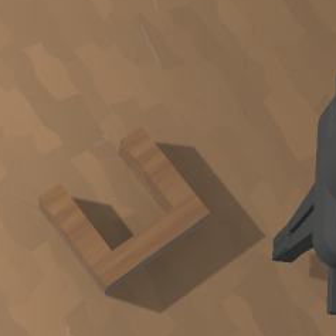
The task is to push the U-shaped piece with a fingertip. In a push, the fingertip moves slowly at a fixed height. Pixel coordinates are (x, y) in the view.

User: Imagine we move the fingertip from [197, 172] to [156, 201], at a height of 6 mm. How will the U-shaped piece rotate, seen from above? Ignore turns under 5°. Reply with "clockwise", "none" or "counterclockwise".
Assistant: none
